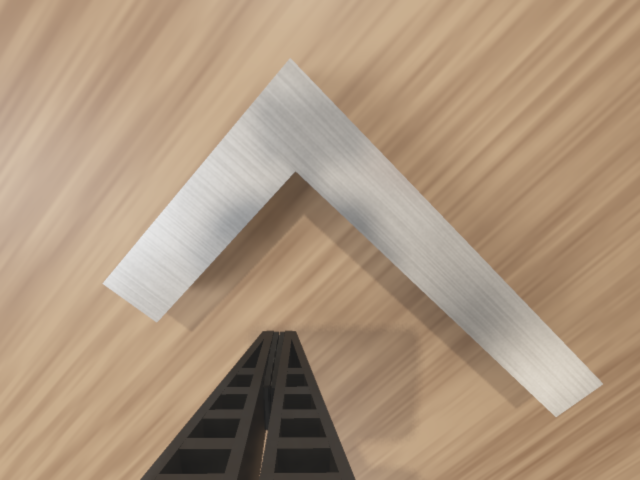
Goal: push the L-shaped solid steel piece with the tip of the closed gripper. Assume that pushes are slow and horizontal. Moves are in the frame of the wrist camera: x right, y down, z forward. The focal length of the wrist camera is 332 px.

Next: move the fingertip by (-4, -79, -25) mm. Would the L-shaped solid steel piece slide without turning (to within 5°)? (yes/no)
no

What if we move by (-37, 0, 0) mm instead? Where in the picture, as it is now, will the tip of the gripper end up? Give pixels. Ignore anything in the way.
(162, 349)
